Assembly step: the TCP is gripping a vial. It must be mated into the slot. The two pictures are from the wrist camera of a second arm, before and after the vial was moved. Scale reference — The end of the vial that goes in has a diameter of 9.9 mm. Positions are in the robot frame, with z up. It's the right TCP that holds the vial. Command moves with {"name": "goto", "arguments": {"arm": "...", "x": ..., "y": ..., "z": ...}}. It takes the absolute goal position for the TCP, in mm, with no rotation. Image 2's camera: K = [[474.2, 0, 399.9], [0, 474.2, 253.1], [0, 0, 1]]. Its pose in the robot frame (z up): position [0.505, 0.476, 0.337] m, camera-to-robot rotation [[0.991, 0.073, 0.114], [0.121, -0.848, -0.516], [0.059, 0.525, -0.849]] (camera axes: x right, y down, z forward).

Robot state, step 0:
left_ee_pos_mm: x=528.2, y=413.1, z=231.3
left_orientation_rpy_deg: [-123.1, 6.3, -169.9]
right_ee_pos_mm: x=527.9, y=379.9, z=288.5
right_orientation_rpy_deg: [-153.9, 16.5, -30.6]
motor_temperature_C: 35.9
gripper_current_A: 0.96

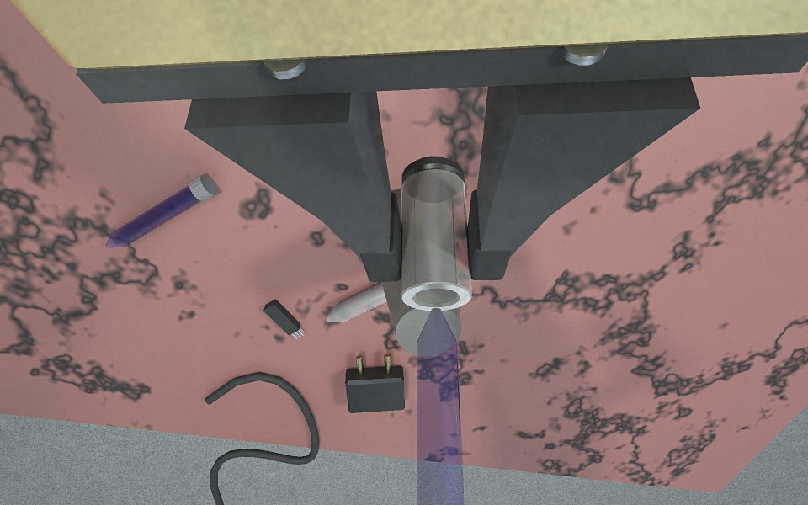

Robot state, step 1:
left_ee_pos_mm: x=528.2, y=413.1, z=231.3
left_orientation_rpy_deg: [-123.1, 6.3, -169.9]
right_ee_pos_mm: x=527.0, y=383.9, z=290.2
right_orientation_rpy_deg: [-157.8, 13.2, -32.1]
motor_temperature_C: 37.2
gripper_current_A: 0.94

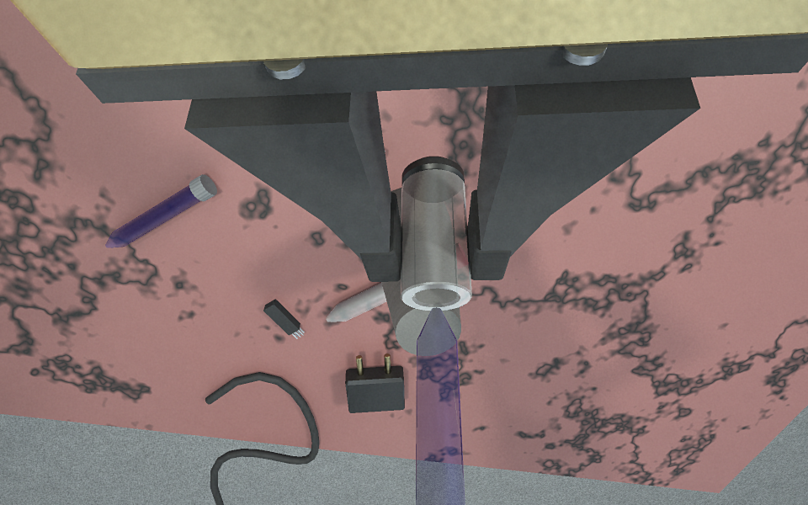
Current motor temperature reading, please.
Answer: 37.2 C
